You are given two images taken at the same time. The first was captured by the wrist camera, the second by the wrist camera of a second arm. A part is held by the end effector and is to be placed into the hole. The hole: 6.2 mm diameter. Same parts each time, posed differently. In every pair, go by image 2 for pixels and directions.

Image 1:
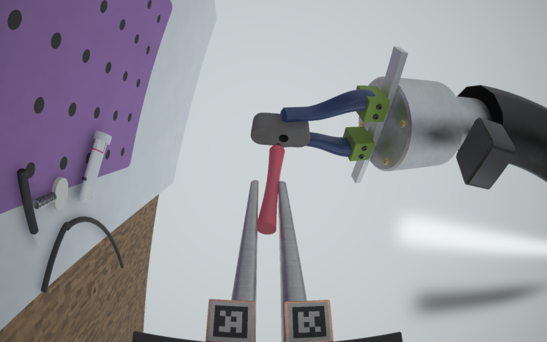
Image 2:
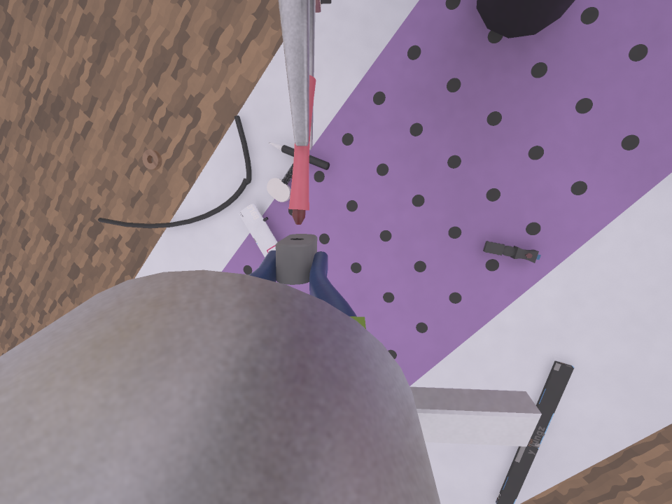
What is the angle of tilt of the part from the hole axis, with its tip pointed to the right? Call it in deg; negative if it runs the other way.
-3
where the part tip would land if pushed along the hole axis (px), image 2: (298, 238)

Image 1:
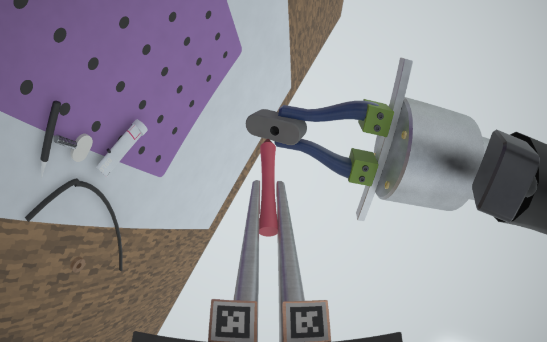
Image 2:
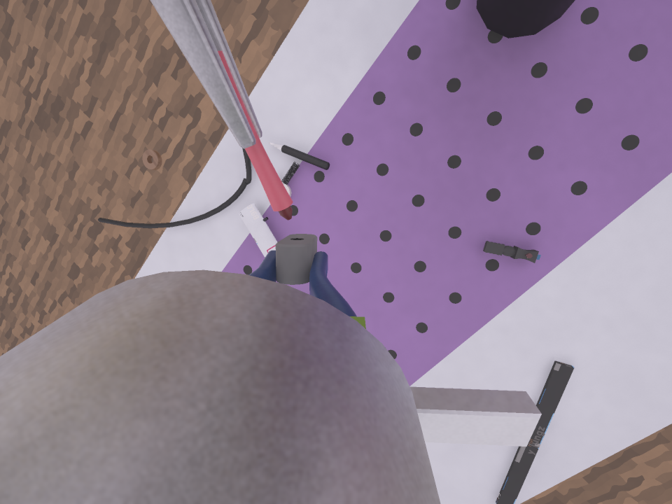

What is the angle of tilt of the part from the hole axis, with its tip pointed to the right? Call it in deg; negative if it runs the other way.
23
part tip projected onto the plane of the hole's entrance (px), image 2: (289, 238)

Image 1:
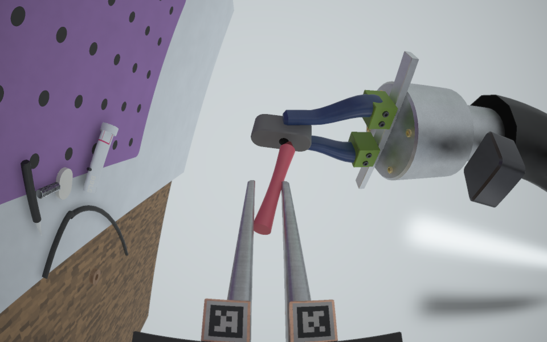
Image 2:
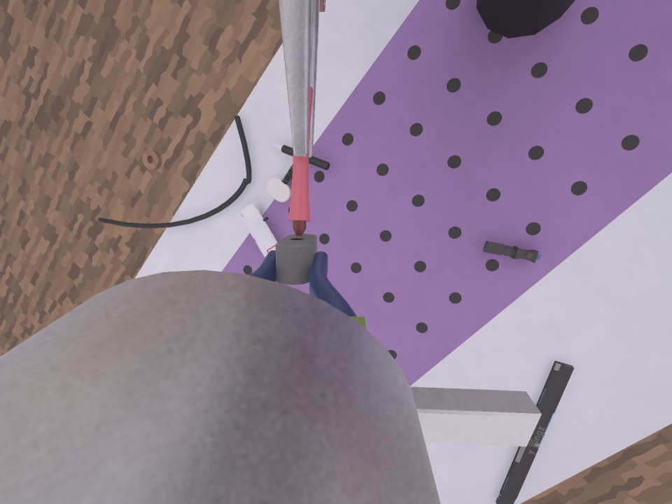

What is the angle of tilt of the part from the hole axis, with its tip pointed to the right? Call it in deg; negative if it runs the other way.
-2
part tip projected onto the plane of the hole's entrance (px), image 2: (299, 240)

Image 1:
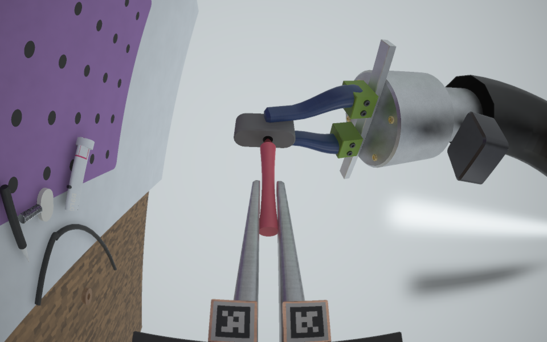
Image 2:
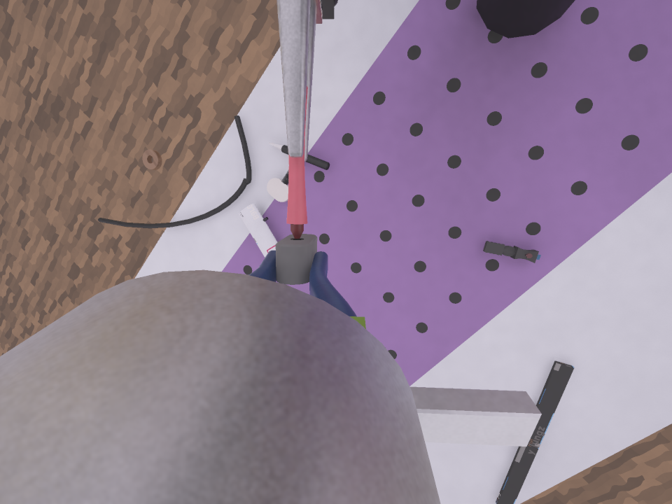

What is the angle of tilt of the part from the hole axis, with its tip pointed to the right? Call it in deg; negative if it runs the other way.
0
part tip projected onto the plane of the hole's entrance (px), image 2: (297, 239)

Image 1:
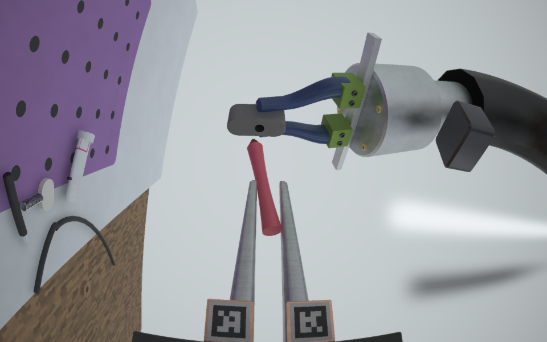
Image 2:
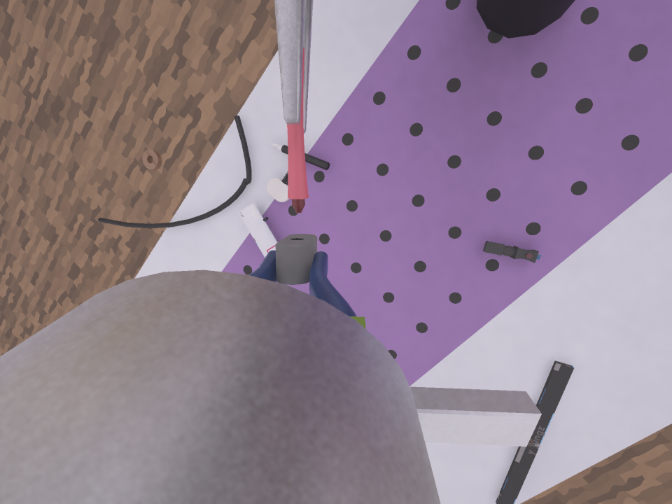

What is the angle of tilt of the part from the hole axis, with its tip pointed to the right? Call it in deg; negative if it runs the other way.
2
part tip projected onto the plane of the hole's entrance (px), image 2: (298, 238)
